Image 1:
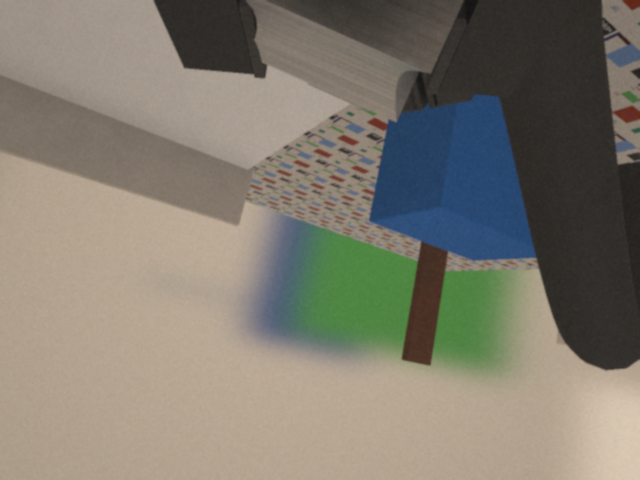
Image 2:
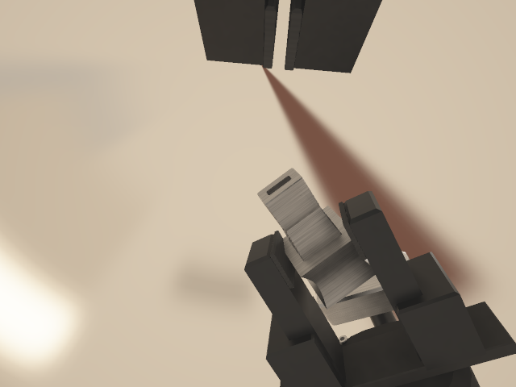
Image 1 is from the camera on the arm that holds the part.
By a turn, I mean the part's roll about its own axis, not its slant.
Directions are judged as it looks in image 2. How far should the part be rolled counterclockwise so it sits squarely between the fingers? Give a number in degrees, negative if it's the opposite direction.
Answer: -18
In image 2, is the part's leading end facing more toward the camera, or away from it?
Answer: toward
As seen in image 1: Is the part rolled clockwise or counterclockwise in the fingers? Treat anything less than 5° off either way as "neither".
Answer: clockwise
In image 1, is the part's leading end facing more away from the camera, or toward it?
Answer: away
